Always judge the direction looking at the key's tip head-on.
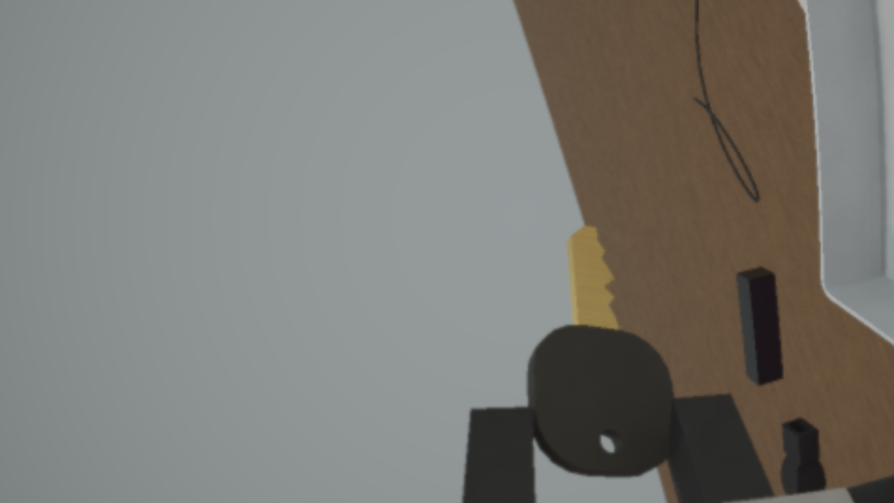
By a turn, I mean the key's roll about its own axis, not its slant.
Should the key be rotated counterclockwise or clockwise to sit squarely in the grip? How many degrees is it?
clockwise, 22°
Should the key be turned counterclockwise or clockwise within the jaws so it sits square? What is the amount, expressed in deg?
clockwise, 22°
